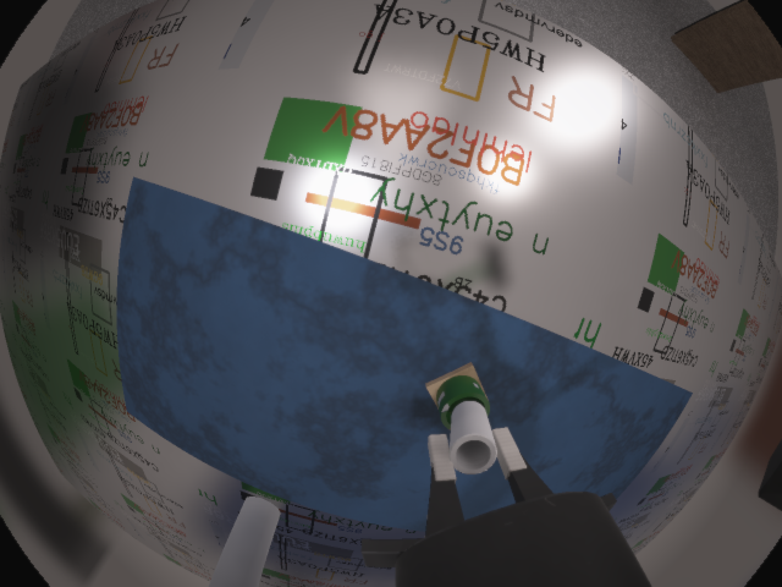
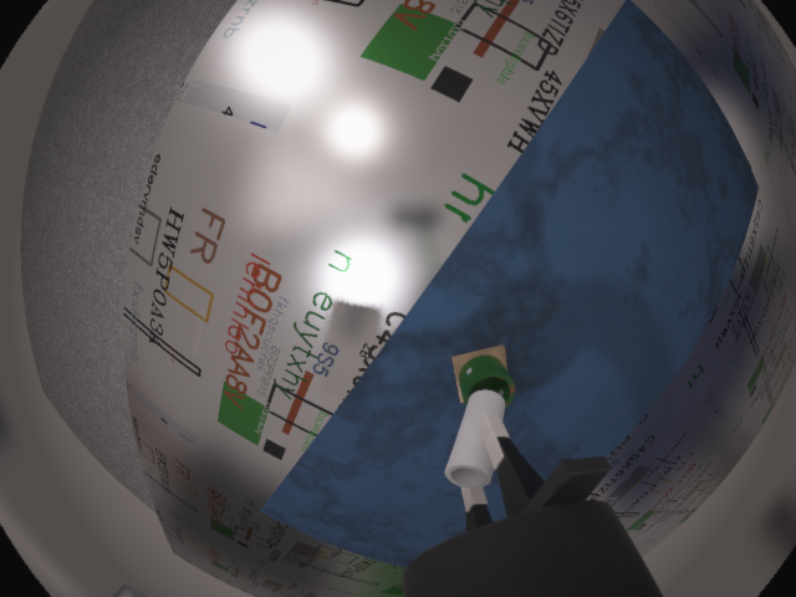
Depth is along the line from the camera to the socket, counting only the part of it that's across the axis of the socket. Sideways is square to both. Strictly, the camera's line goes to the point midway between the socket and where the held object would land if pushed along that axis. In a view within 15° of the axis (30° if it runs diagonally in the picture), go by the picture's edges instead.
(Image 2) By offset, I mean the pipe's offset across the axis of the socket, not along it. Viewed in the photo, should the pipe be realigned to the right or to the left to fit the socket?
Right
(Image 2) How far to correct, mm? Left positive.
-3.6 mm
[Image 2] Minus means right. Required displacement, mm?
-3.6 mm
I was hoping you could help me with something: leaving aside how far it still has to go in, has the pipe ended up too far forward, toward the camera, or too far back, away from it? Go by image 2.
forward
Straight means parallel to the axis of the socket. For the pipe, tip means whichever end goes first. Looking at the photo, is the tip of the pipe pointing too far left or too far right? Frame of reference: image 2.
It's pointing too far right.
